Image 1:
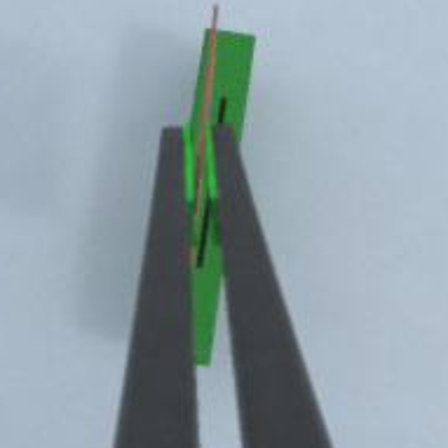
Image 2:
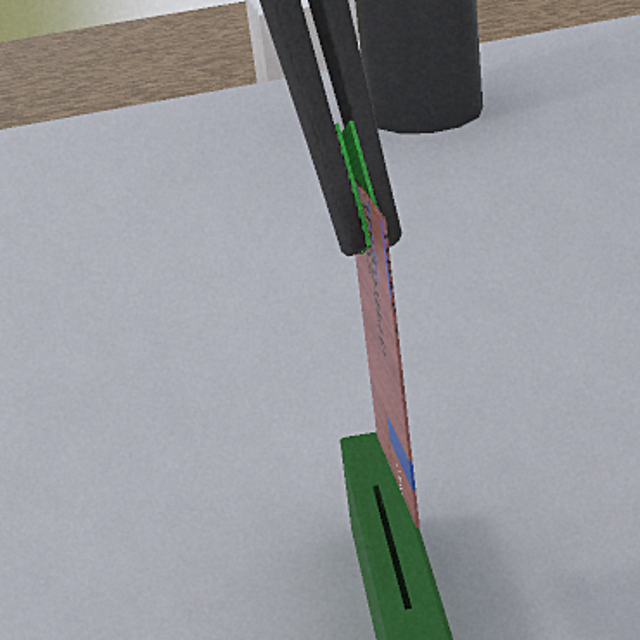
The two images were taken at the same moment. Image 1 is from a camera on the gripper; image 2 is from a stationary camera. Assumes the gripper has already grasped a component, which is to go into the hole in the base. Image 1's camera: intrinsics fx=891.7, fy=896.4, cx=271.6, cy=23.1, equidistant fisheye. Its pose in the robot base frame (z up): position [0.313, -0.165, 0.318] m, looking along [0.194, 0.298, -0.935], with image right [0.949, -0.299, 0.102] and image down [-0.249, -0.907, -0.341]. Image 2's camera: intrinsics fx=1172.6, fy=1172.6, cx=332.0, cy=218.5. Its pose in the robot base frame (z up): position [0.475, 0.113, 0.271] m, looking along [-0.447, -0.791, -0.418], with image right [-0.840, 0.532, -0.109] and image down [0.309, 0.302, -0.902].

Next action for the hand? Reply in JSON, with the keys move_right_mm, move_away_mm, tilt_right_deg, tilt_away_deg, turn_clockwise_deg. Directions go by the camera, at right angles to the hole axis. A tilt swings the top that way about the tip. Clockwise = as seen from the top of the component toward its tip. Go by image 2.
{"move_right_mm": -3.8, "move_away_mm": -0.3, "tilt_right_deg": 0, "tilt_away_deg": -8, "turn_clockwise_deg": 3}
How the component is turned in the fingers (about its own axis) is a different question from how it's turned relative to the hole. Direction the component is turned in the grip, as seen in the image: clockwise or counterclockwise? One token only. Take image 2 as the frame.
clockwise
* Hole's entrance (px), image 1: (211, 181)
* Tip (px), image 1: (201, 165)
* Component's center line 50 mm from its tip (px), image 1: (201, 152)
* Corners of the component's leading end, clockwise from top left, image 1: (209, 78), (212, 78), (194, 254), (191, 253)
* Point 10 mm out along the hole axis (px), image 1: (213, 175)
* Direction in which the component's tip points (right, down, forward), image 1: [-0.08, 0.22, 0.97]
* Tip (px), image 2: (396, 478)
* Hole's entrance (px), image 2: (390, 542)
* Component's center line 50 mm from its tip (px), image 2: (378, 316)
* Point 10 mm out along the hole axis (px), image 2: (387, 515)
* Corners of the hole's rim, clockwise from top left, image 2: (372, 486), (378, 485), (411, 607), (404, 608)
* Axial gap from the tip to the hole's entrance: 22.5 mm
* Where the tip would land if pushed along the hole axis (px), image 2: (403, 540)
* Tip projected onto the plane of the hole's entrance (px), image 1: (200, 179)
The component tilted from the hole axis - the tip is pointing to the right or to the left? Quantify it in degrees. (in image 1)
Right, 1.4°
